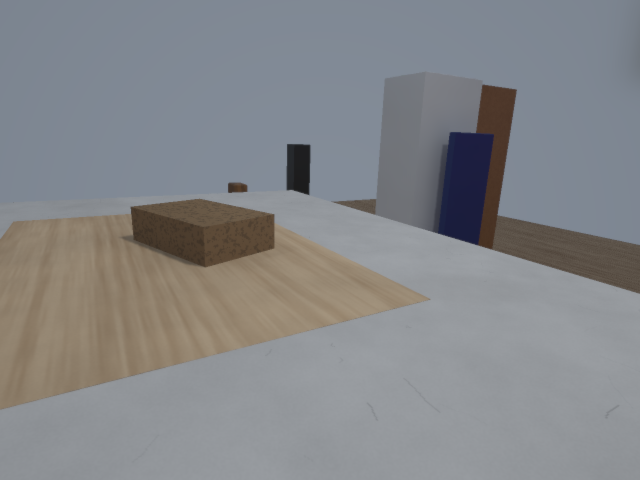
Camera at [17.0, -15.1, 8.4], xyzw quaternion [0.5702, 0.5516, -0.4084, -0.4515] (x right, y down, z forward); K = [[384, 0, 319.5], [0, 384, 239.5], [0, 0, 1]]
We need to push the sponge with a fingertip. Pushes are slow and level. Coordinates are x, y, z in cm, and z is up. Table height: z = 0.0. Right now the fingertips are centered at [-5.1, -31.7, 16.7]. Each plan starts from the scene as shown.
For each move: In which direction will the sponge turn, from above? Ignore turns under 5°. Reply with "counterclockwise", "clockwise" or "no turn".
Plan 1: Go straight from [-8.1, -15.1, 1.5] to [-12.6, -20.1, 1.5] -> counterclockwise
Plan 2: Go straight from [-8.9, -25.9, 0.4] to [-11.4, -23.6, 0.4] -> no turn
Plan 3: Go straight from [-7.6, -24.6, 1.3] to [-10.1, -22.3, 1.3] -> counterclockwise
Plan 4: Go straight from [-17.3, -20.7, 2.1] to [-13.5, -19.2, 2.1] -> clockwise
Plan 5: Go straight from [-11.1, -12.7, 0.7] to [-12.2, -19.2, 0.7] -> no turn
